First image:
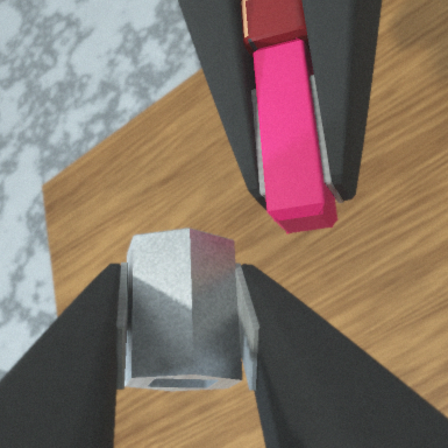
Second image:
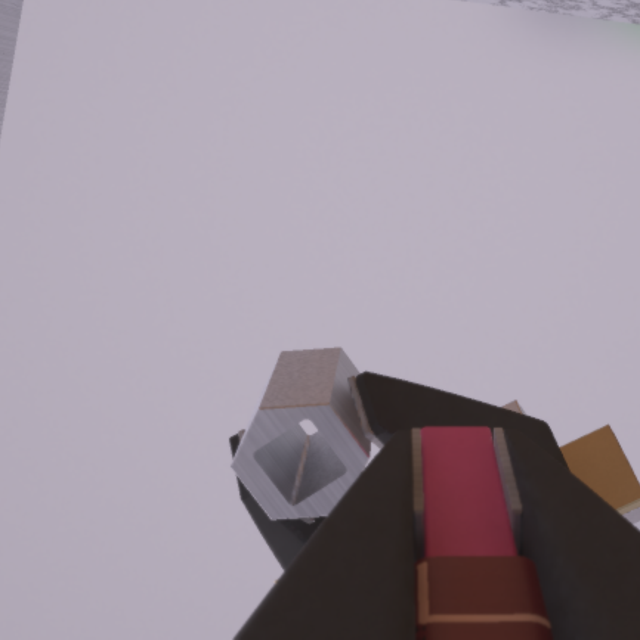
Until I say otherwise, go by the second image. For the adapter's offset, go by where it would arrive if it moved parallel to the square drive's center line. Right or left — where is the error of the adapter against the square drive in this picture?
Left
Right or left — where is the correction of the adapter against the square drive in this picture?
Right
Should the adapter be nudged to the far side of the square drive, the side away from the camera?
No
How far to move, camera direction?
4.3 mm toward the camera.
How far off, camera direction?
4.3 mm too far from the camera.
